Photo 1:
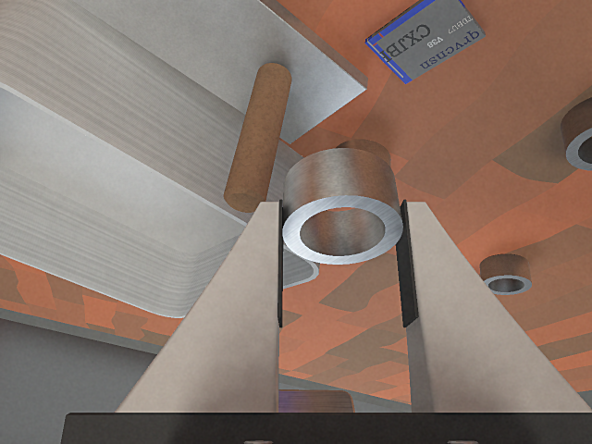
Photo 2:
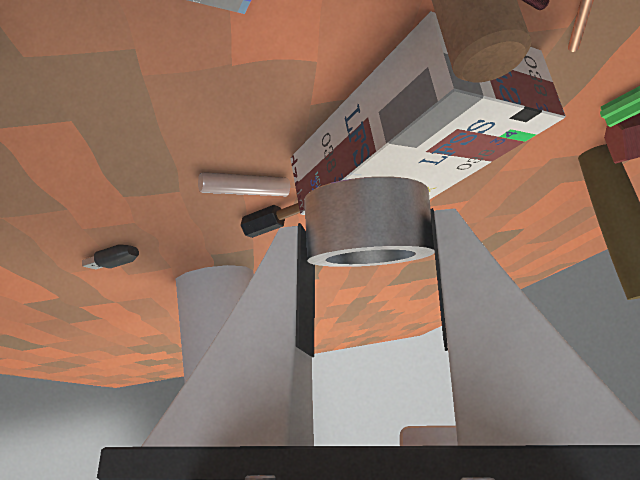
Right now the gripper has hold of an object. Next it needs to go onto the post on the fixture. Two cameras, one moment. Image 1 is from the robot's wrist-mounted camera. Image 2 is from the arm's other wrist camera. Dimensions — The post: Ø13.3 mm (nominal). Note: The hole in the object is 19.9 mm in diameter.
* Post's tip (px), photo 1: (243,203)
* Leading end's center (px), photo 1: (338,187)
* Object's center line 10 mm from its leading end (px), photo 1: (341,219)
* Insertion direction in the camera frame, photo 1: [0.14, -0.84, 0.52]
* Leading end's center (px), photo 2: (365,195)
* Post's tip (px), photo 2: (493,63)
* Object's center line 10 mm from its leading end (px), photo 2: (369,238)
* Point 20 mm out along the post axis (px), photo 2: (528,167)
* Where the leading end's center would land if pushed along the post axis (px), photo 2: (358,164)
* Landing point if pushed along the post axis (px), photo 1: (341,162)

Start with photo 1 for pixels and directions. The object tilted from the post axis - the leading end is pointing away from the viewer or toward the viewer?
Away

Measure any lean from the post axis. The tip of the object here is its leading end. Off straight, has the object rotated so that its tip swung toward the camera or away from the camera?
Away from the camera

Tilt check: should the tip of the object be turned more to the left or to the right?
right

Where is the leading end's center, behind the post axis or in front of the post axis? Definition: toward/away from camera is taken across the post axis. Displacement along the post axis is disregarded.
In front

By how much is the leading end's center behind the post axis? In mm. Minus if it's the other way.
-28

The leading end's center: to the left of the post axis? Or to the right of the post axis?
Right

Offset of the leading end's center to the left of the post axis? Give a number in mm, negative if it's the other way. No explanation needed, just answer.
-25
